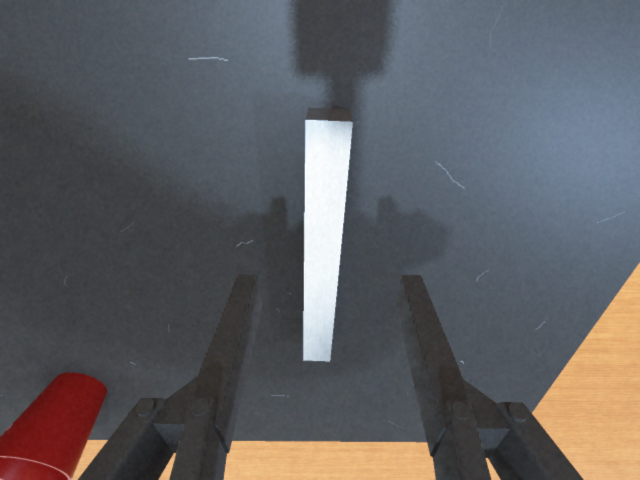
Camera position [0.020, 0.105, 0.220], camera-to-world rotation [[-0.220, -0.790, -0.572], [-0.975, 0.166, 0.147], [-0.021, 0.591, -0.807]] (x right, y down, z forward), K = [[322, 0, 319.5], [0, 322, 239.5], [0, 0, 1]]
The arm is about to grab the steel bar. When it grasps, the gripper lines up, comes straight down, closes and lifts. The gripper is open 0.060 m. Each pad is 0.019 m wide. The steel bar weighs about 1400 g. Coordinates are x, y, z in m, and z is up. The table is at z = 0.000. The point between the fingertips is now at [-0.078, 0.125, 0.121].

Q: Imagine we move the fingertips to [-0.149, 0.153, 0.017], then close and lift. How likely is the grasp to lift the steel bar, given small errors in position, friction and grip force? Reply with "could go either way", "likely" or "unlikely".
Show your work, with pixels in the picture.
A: Open fingertips: [277, 265] and [349, 265]
Their height above the table: 0.017 m
Way in: clear.
The fingers overlap it by 0.011 m from their tips.
Width at the pads: 0.028 m
Once gripped, the pads press on it head-on.
Weight: about 1400 g
Center of mass: [321, 262], 0.002 m horizontally from the middle of where it's gripped
The pads can hold that.
Answer: likely
